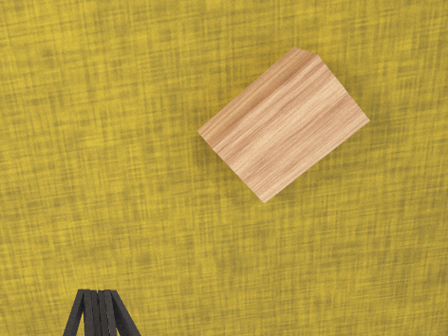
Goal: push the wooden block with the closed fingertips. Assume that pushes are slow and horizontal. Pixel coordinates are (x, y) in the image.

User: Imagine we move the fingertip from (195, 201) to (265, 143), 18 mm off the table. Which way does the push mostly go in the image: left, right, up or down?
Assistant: right

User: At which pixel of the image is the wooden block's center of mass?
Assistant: (278, 126)

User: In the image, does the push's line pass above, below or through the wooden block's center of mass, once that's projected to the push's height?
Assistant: Through it

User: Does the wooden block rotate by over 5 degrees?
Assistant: No.
